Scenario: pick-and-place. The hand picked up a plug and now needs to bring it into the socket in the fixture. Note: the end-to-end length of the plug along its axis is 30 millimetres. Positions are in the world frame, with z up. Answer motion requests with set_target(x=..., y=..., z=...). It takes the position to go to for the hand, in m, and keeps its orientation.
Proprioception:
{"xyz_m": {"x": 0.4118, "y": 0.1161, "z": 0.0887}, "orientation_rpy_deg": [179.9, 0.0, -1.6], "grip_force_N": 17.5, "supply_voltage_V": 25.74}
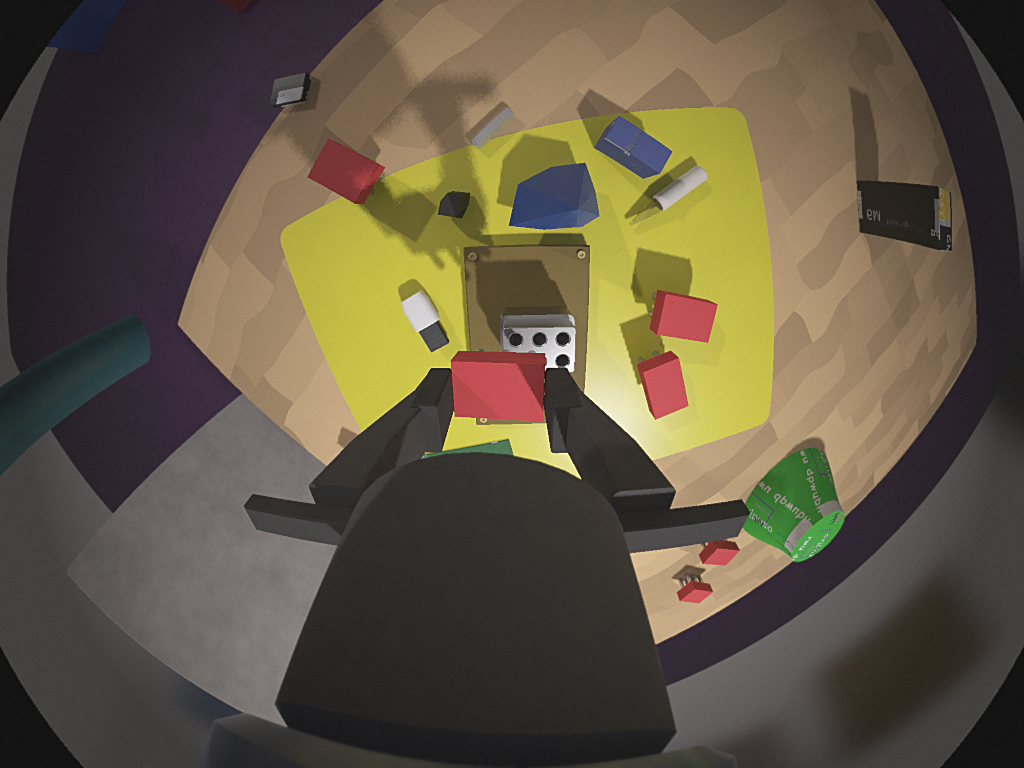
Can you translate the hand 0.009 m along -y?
set_target(x=0.4118, y=0.1071, z=0.0887)
